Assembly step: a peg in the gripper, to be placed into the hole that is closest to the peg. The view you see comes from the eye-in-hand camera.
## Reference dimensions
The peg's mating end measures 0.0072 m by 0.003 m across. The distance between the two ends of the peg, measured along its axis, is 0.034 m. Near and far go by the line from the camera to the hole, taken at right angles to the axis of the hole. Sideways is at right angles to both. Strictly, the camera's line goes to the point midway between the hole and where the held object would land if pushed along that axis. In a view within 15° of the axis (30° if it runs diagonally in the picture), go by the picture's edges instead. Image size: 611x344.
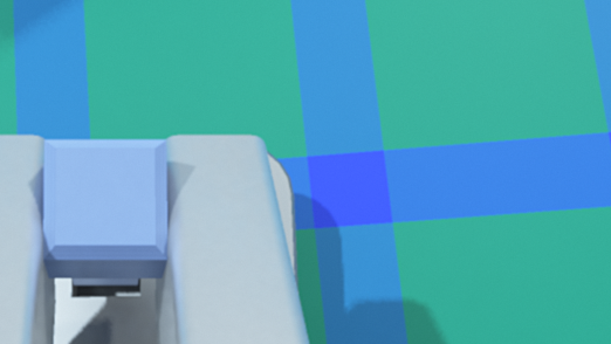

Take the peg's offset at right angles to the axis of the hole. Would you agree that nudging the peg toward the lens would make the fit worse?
Yes
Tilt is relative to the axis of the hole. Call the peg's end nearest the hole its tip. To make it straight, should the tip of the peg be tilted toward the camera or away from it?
The tip should be tilted 6° toward the camera.
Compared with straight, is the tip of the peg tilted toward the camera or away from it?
The tip is tilted 6° away from the camera.
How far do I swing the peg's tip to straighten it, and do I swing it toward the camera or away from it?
6°, toward the camera
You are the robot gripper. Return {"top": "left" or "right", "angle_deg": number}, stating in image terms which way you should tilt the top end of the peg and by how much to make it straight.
{"top": "left", "angle_deg": 4}
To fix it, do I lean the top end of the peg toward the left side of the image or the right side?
Left side
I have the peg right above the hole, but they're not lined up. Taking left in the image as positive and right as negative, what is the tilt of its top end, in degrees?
-4°
